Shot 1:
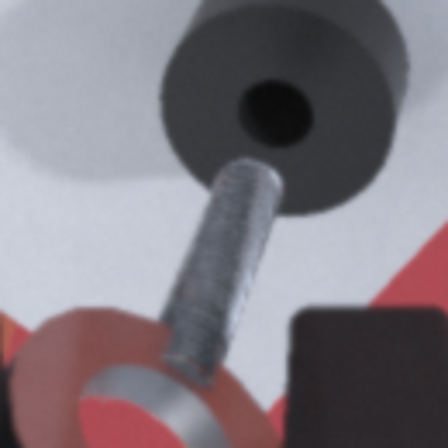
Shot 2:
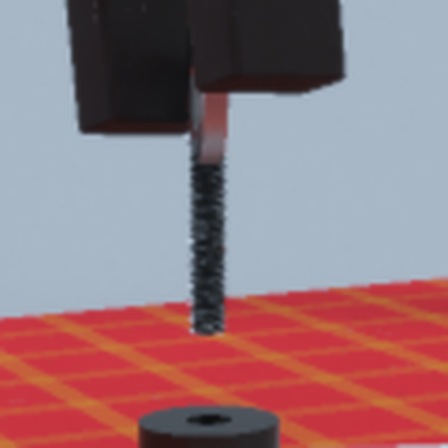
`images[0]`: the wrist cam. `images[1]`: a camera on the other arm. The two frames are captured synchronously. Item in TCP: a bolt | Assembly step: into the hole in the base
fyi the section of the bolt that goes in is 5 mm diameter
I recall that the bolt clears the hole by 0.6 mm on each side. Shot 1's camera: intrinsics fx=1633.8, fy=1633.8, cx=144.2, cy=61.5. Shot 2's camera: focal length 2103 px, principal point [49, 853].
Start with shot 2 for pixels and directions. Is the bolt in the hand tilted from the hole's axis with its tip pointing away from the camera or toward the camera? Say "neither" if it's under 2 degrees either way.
neither
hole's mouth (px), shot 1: [275, 114]
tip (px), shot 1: [249, 187]
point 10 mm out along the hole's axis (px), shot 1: [251, 176]
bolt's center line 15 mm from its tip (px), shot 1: [205, 302]
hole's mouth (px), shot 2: [208, 419]
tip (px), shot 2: [207, 332]
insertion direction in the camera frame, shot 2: [0.03, 0.91, 0.41]
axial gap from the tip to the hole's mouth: 11.5 mm
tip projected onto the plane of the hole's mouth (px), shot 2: [207, 419]
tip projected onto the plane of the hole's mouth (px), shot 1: [277, 114]
